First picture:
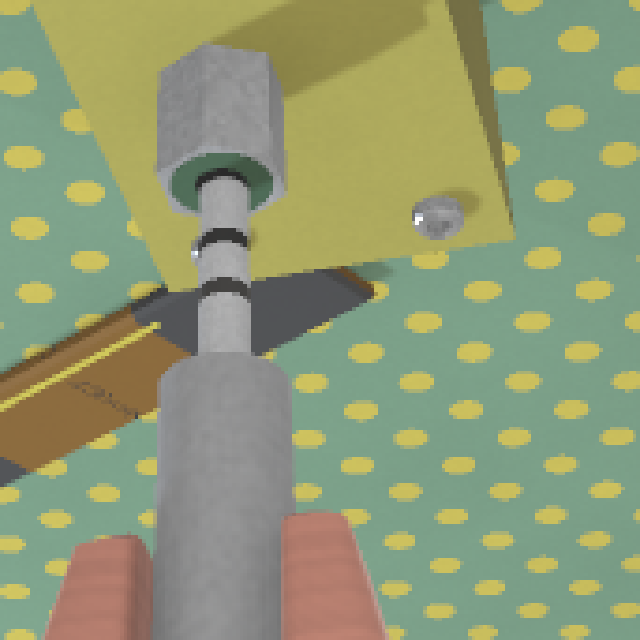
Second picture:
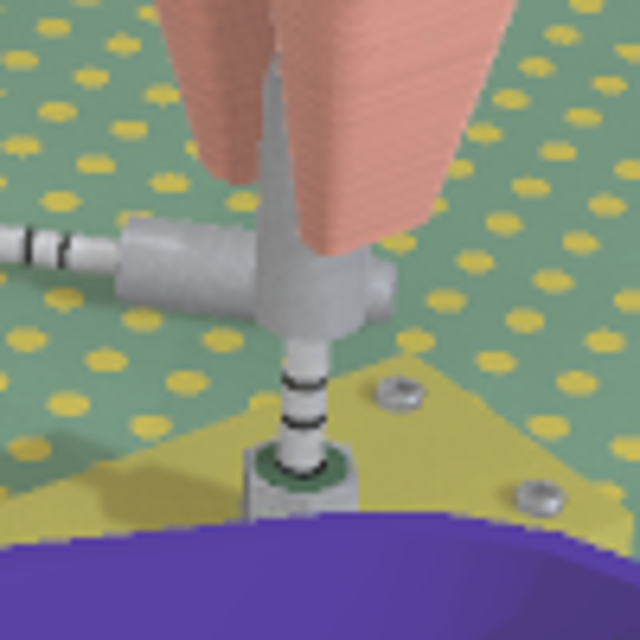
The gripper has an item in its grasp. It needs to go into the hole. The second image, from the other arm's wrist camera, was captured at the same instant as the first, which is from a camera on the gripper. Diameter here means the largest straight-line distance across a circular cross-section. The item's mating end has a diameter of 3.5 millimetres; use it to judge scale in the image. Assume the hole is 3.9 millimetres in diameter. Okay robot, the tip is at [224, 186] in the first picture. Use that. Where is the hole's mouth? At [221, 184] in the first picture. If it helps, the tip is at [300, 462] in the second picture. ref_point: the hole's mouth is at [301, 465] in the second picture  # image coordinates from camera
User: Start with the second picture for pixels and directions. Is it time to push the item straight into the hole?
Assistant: Yes. It's lined up and straight, so push it straight in.
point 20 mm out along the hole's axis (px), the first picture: [223, 484]
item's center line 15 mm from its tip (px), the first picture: [224, 403]
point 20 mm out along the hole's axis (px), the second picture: [313, 246]
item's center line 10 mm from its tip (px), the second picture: [306, 355]
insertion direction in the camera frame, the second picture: [-0.08, 0.84, 0.54]
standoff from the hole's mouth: 0.2 mm
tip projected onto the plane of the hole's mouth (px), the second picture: [300, 464]
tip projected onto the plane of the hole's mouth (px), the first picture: [224, 184]
